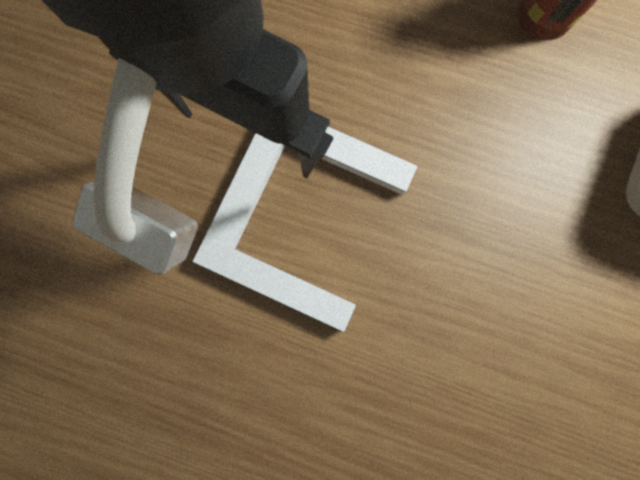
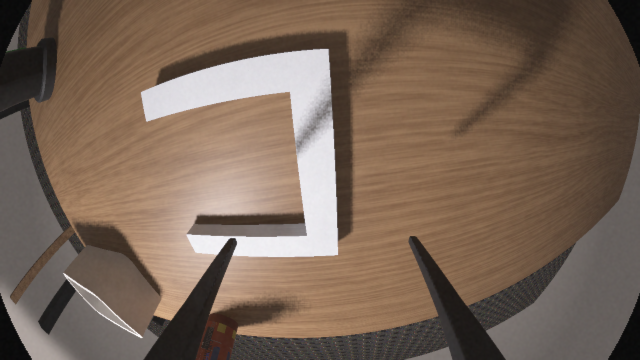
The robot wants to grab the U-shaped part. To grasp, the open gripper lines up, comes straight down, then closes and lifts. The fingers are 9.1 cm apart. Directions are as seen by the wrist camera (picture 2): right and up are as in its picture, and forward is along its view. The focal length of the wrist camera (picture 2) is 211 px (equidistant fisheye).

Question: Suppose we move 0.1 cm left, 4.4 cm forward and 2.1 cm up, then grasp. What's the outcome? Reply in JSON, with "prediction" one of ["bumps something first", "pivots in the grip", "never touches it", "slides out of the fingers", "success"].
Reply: {"prediction": "success"}

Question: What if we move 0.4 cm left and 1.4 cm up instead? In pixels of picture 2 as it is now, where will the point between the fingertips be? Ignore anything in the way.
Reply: (314, 215)

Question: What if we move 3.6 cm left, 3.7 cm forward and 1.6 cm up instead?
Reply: (268, 203)
